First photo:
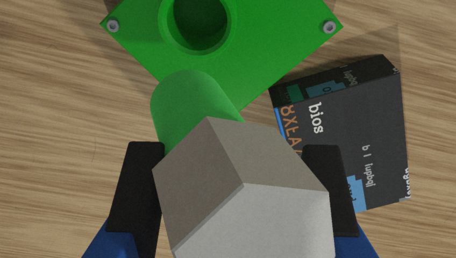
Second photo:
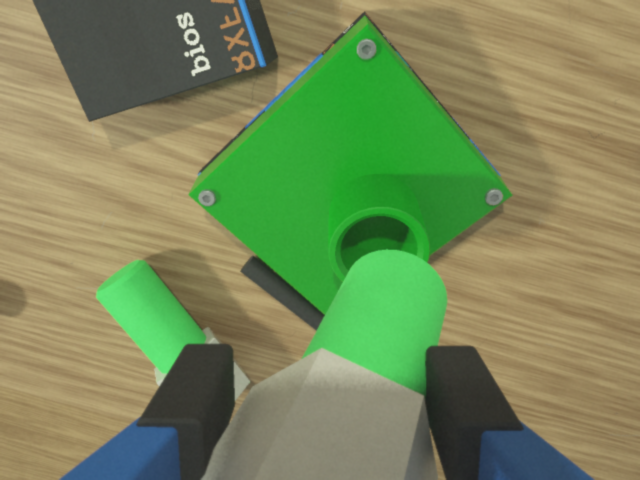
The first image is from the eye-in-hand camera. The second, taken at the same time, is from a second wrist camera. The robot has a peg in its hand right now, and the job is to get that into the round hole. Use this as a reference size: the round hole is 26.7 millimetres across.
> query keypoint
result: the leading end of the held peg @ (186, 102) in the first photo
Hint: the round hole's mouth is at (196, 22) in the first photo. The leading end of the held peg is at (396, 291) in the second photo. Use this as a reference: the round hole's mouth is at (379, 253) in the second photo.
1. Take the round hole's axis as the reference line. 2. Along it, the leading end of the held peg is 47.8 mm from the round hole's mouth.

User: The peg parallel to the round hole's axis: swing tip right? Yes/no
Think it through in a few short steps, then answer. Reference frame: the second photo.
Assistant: Tip at (396, 291)
50 mm back along its center line: (340, 439)
If it were straight, that would be at (425, 453)
The difference has a component of 82.0 px left
At about 5.64 px/mm, that's 82.0 / 5.64 = 14.5 mm
Its back end leans asin(14.5 / 50) = 17° that way, so its tip points right
So: no

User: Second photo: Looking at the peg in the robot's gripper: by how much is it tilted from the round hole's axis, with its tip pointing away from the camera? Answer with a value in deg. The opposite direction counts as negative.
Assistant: 4

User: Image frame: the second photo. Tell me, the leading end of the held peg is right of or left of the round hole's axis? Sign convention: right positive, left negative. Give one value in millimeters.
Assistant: 3.2

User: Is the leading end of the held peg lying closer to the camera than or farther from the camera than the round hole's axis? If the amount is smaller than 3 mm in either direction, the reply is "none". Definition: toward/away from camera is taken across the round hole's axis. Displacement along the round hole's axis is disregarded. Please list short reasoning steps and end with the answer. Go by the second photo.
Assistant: The second photo: tip at (396, 291), round hole at (379, 253)
The first photo: tip at (186, 102), round hole at (196, 22)
Let g be the gap along the axis, d the offset away from the second photo's camera, and s the offset to the right in the second photo
s ≈ 3.2 mm
In the second photo it looks 10.1 mm out along the axis: 0.52 g + 0.86 d - 0.01 s = 10.1
In the first photo it looks 27.0 mm out along the axis: 0.24 g - 0.82 d + 0.52 s = 27.0
Solving: g = 47.6 mm, d = -17.0 mm
So: closer
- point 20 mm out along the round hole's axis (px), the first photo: (192, 33)
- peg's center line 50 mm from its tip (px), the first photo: (224, 181)
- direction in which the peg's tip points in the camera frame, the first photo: [-0.28, -0.45, 0.85]
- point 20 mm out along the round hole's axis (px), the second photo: (384, 285)
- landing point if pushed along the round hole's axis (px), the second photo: (381, 207)
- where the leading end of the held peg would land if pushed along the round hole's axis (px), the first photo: (197, 60)

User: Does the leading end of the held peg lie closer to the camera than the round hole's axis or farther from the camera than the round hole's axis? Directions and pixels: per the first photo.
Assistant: farther
